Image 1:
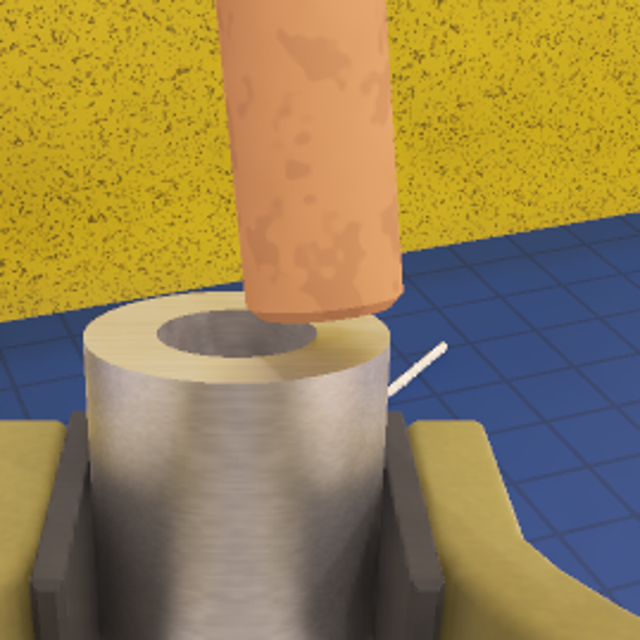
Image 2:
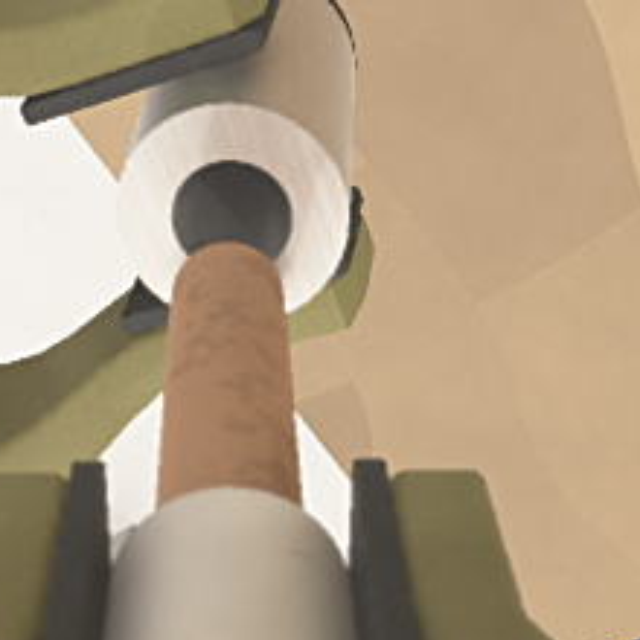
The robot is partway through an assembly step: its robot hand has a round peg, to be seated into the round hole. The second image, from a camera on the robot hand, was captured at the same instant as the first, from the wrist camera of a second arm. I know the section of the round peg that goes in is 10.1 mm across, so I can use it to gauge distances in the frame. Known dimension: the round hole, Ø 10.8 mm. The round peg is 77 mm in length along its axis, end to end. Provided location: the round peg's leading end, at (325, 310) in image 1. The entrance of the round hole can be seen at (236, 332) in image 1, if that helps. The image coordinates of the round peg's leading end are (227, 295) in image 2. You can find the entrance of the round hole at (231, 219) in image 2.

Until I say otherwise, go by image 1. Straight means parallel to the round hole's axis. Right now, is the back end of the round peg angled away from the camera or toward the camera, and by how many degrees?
Away from the camera, 7 degrees
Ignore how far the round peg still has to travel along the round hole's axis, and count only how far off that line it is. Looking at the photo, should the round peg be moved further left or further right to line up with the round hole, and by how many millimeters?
Further left, 5.8 mm
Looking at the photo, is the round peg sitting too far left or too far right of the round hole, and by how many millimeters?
Too far right, 5.8 mm
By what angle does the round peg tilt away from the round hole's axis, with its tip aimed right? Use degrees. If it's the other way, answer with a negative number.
6
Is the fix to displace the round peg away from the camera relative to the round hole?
Yes
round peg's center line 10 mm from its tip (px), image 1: (312, 149)
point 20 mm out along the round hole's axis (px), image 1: (236, 9)
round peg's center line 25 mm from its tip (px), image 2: (228, 410)
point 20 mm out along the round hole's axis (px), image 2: (212, 332)
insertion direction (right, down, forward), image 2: [0.07, -0.67, 0.74]
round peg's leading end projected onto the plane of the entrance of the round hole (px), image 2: (229, 283)
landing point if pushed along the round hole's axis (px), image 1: (323, 343)
